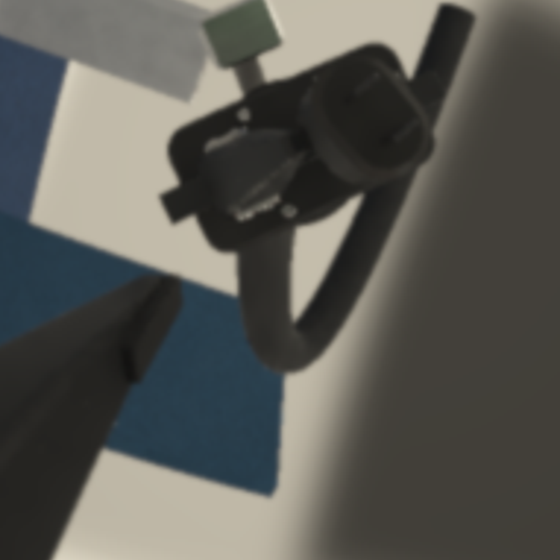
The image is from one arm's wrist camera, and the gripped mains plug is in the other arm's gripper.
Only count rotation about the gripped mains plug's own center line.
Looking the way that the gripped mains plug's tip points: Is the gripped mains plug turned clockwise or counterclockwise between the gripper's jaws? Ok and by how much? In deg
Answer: 15° clockwise
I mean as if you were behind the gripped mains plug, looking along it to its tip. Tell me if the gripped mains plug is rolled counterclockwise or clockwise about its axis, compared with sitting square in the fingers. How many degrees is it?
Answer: 15° clockwise
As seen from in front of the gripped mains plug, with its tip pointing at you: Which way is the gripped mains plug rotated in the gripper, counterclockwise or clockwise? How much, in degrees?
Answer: 15° counterclockwise
